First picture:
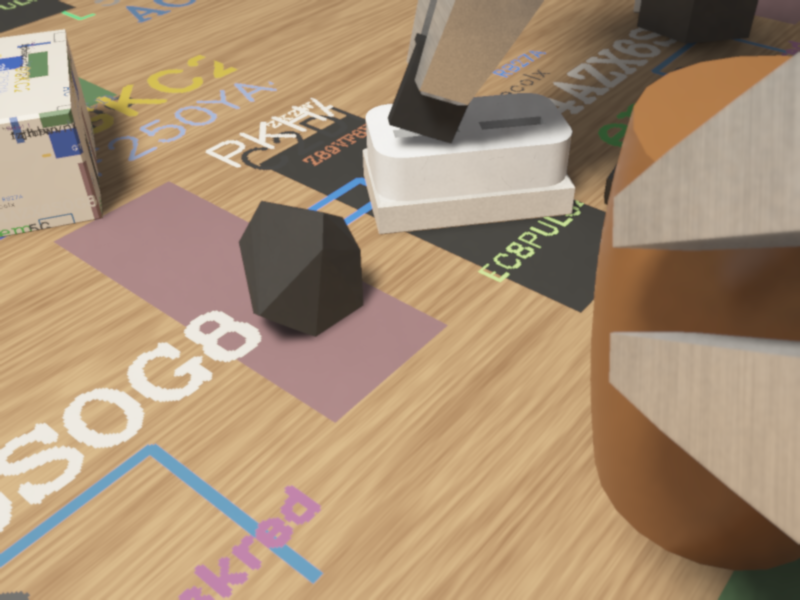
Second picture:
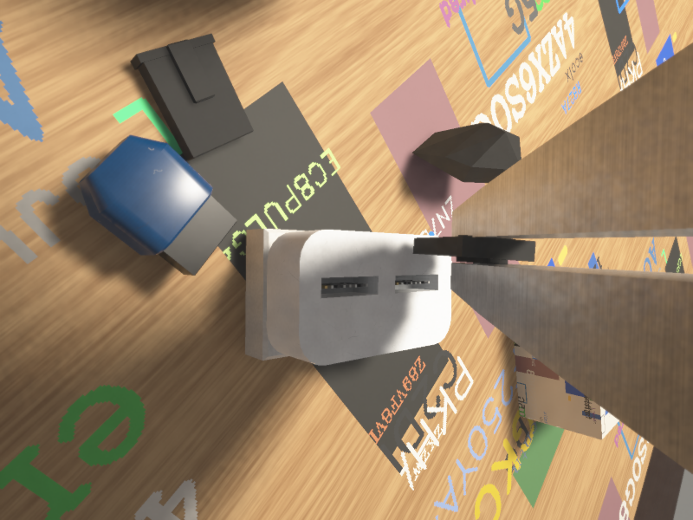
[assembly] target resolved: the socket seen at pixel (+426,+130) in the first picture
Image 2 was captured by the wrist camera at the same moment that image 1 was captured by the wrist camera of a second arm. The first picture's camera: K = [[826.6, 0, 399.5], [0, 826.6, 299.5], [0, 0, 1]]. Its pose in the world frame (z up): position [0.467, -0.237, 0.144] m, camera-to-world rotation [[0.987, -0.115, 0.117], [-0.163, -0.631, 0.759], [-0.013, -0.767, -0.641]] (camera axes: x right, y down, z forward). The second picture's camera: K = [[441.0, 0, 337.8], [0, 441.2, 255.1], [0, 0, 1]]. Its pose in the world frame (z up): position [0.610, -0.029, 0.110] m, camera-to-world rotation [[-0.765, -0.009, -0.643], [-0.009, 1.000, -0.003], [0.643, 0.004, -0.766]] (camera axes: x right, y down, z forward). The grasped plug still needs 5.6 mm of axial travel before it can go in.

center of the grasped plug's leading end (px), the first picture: (419, 131)
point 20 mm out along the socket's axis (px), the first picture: (426, 66)
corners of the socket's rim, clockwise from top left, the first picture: (392, 129), (456, 123), (460, 131), (394, 137)
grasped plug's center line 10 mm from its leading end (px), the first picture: (432, 99)
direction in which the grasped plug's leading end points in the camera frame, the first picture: [-0.35, 0.77, 0.53]
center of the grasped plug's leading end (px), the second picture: (442, 248)
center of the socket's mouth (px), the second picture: (417, 283)
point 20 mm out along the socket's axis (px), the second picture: (478, 287)
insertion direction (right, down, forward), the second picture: [-0.64, 0.00, 0.77]
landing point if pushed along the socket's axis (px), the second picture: (426, 248)
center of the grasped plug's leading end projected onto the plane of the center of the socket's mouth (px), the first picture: (419, 149)
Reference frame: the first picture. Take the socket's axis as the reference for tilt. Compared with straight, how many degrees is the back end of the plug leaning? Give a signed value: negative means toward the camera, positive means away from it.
+6°
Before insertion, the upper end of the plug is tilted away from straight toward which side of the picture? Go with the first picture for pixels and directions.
Right
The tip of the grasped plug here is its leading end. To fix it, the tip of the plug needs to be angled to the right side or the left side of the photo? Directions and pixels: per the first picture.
It needs to be angled to the right side.
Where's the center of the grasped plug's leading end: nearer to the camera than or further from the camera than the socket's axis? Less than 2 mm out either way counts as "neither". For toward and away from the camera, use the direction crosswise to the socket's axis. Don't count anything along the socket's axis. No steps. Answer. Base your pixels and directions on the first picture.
nearer
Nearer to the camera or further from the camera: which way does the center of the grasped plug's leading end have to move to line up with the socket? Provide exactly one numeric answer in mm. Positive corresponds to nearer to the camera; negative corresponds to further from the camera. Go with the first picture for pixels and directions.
-10.9
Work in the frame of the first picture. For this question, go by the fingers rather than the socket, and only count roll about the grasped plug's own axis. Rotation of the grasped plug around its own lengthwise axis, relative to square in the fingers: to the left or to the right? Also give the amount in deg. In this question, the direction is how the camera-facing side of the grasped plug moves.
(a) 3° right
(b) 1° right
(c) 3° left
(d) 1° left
c
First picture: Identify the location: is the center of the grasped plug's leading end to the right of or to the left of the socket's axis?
left
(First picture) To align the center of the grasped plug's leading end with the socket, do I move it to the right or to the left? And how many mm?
2.0 mm right
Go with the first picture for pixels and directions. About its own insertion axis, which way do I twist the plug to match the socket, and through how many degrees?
Counterclockwise, through 3 degrees.
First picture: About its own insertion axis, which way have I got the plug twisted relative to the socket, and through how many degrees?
Clockwise, through 3 degrees.
